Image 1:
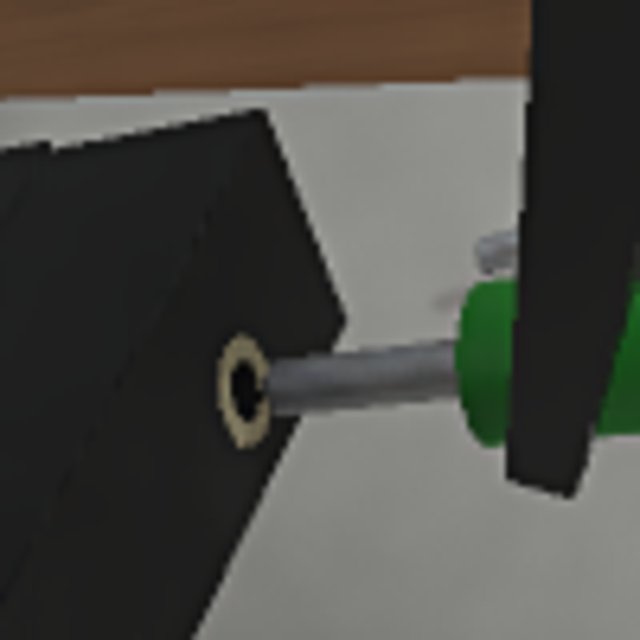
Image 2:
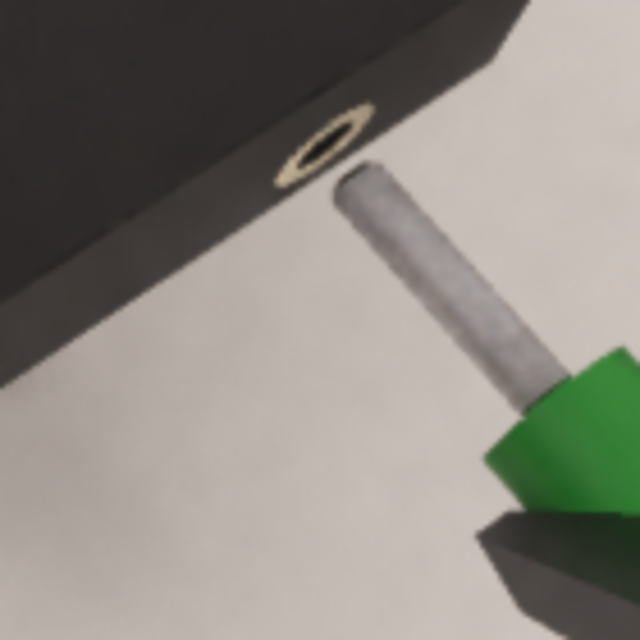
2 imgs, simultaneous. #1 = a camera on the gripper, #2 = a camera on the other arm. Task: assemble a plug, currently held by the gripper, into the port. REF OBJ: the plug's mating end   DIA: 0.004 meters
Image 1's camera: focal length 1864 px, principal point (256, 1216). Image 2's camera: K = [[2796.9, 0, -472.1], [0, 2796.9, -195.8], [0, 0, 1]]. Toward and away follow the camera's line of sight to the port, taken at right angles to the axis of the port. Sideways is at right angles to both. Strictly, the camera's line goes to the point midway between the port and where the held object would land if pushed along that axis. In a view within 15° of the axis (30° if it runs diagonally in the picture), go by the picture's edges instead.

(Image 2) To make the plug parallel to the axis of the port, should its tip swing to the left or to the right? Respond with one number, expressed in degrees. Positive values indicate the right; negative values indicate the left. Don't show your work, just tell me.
0
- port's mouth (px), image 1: (245, 391)
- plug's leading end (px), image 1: (272, 389)
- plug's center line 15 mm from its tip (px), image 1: (449, 369)
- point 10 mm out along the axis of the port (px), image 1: (359, 378)
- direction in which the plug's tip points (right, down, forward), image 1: [-0.86, -0.12, 0.50]
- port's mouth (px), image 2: (324, 144)
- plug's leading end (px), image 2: (349, 175)
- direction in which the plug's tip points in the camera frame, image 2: [-0.55, -0.70, 0.45]
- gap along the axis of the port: 2.5 mm
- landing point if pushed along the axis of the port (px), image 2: (322, 145)
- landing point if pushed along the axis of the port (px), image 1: (244, 392)
